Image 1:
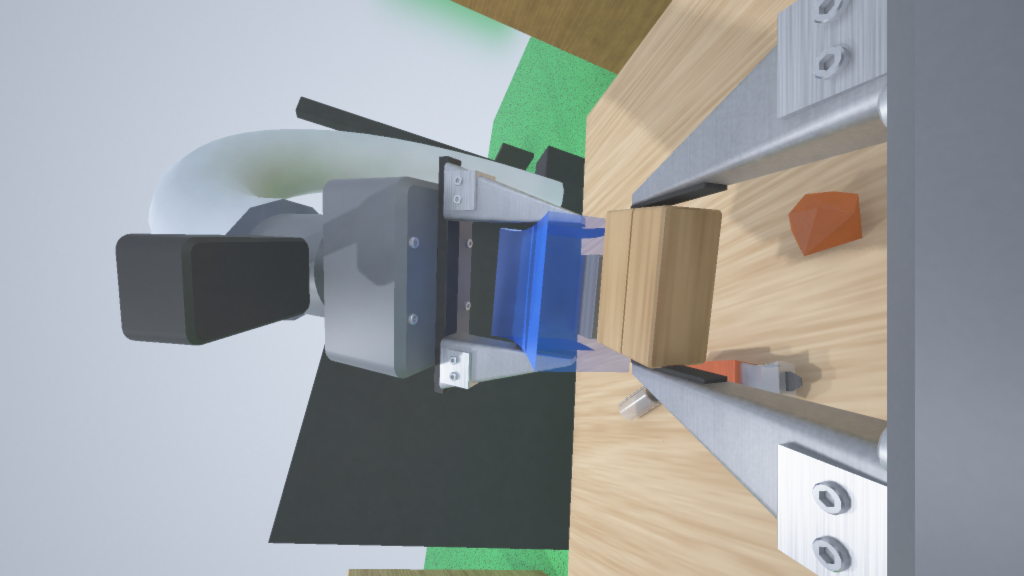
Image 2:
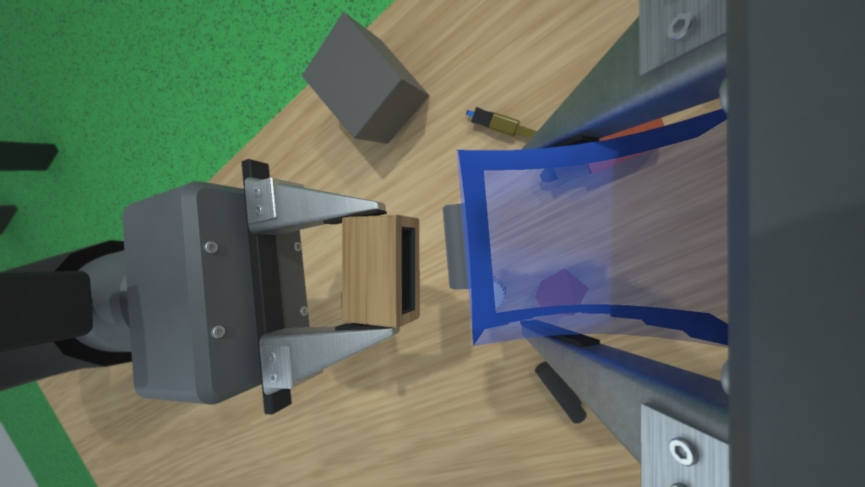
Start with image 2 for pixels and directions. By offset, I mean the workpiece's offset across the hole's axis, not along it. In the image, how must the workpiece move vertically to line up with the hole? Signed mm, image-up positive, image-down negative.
-9 mm
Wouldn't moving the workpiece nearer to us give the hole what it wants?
Yes
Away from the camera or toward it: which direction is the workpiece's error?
Away from the camera.
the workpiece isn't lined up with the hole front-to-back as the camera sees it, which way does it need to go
forward, toward the camera
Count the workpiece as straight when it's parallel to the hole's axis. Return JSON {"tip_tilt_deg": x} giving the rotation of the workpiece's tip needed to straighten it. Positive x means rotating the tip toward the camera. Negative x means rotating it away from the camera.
{"tip_tilt_deg": -3}
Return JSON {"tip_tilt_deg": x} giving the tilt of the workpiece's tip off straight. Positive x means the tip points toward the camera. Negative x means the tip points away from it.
{"tip_tilt_deg": 3}
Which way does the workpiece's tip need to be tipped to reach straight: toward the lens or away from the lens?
Away from the lens, by 3°.
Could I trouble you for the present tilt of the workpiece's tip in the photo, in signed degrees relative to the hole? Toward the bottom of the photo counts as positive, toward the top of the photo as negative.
+4°
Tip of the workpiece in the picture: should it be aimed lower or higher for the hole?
higher
